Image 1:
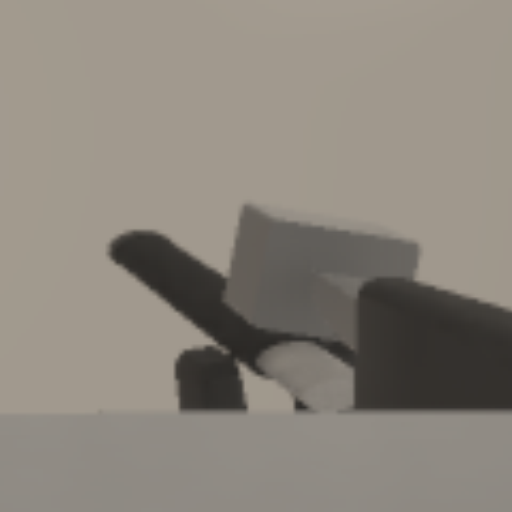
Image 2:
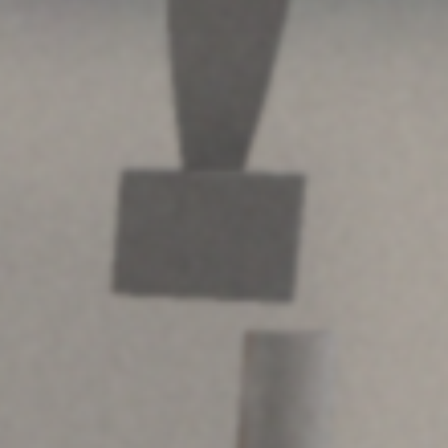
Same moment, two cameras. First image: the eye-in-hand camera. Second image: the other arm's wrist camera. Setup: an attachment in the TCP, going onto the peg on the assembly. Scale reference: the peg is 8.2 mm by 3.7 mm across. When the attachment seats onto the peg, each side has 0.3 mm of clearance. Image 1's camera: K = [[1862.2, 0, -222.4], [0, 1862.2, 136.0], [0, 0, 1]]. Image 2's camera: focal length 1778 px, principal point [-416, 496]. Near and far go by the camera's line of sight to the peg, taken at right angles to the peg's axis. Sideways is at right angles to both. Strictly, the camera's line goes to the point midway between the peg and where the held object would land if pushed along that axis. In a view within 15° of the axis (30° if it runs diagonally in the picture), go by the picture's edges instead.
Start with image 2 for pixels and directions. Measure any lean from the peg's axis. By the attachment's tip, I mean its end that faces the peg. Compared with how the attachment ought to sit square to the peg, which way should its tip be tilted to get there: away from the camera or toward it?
Toward it

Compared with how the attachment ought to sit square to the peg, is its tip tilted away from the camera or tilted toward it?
Away from the camera

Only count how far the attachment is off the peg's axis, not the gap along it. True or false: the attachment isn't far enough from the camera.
False

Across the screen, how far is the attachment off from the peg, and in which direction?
7.8 mm to the left

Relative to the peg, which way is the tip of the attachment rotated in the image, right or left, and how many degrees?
Left, 2 degrees

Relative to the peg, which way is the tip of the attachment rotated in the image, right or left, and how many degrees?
Left, 2 degrees
